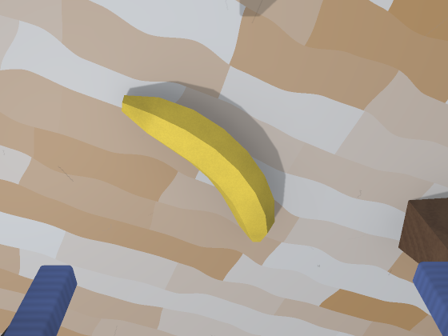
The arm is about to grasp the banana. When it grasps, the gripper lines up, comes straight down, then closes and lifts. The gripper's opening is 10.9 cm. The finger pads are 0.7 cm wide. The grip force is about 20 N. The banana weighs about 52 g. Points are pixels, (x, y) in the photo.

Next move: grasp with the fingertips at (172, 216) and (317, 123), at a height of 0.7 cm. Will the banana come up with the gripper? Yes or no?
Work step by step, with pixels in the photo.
Way in: clear.
The fingers overlap it by 1.8 cm from their tips.
Width at the pads: 2.9 cm
Once gripped, the pads press on it head-on.
Weight: about 52 g
Center of mass: (220, 168), 1.3 cm horizontally from the middle of where it's gripped
The pads can hold that.
Answer: Yes
